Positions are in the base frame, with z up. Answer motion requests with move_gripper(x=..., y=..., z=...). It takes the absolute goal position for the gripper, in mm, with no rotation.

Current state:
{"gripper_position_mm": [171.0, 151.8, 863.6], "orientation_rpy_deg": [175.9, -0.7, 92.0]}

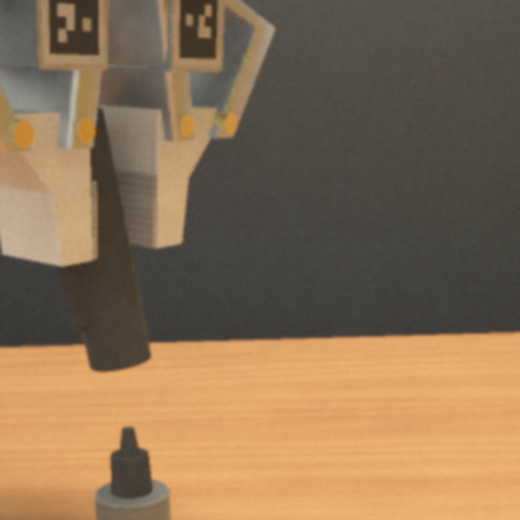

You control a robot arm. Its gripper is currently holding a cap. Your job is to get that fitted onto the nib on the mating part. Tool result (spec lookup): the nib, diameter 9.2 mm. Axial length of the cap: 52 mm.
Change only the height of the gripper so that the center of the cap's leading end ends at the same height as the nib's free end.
move_gripper(x=171.0, y=151.8, z=851.8)

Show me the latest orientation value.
[175.9, -0.7, 92.0]
